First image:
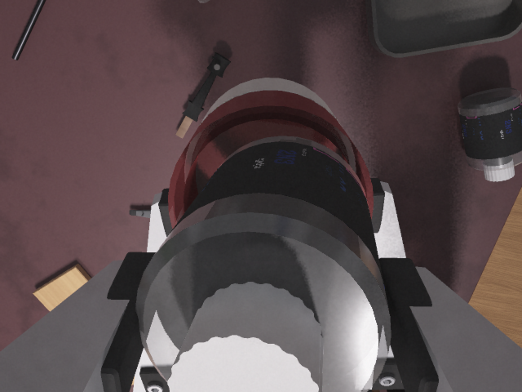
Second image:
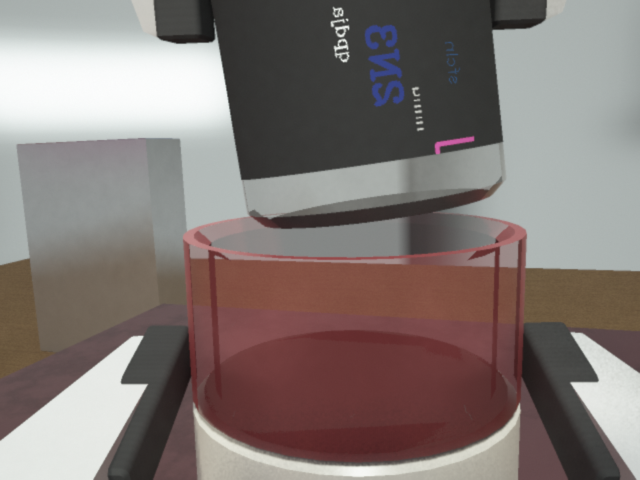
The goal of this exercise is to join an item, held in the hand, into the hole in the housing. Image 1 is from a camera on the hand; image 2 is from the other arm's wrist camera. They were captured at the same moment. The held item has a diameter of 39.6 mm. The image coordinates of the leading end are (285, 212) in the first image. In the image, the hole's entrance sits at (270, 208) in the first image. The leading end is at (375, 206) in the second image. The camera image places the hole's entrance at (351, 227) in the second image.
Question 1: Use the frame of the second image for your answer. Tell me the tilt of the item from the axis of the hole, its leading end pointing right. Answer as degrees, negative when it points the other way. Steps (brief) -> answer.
Leading end at (375, 206)
30 mm back along its center line: (348, 7)
If it were straight, that would be at (374, 4)
The difference has a component of 25.5 px left
At about 6.78 px/mm, that's 25.5 / 6.78 = 3.8 mm
Its rear end leans asin(3.8 / 30) = 7° that way, so its leading end points right
Final answer: 7
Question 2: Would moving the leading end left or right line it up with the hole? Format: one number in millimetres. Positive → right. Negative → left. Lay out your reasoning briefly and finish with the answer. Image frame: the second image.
Leading end at (375, 206), hole at (351, 227)
Gap along the axis ≈ 3.3 mm
Pushed straight in, it lands at (375, 227)
Its miss has a component of 23.7 px right
Scale that way ≈ 6.38 px/mm
Offset = 23.7 / 6.38 = 3.7 mm
Final answer: -3.7
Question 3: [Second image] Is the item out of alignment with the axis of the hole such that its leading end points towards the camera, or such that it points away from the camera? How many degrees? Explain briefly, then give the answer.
If it were straight, the item would be seen about 84° from end-on
It's seen about 84° from end-on
Its rear end leans 84 - 84 = 0°
Final answer: 0 degrees
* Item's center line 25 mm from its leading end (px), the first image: (274, 262)
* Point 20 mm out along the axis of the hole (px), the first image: (271, 244)
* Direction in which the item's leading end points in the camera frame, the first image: [0.14, -0.36, 0.92]
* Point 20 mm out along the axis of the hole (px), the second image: (350, 97)
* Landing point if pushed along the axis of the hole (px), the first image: (285, 207)
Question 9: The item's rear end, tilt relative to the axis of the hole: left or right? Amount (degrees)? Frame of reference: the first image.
7 degrees left
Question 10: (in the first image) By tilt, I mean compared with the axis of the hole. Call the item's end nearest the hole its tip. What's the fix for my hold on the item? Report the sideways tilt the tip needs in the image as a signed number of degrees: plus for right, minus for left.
-7°
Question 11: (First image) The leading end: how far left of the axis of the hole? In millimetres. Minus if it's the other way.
-3.7
